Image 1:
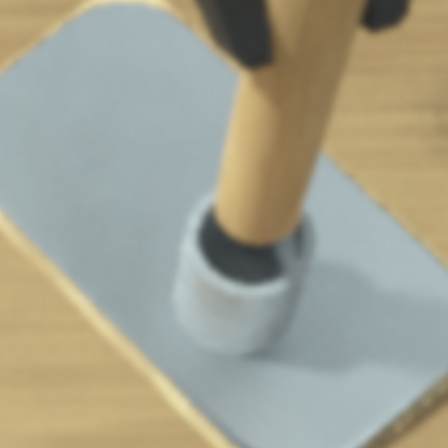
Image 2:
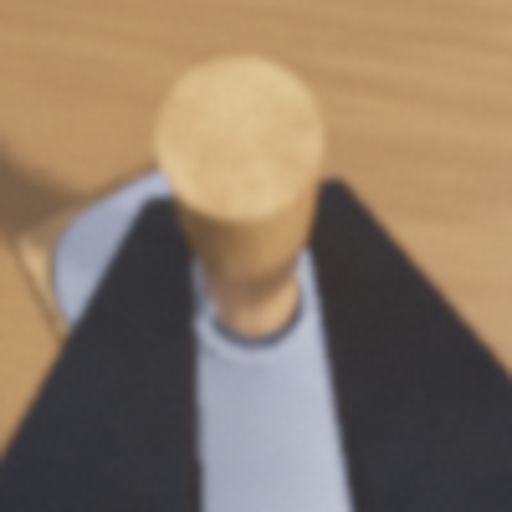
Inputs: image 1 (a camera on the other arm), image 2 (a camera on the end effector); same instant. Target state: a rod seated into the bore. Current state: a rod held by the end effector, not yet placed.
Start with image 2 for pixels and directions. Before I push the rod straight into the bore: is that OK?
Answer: Yes. It's lined up and straight, so push it straight in.
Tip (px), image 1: (258, 204)
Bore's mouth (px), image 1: (250, 238)
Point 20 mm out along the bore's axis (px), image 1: (271, 154)
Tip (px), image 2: (253, 290)
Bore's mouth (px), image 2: (253, 299)
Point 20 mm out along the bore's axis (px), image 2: (251, 277)
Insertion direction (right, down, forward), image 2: [0.05, 0.28, 0.96]
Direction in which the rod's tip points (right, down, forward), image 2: [0.04, 0.28, 0.96]
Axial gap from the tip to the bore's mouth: 8 mm
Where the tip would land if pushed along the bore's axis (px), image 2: (253, 299)
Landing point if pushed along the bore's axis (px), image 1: (250, 238)
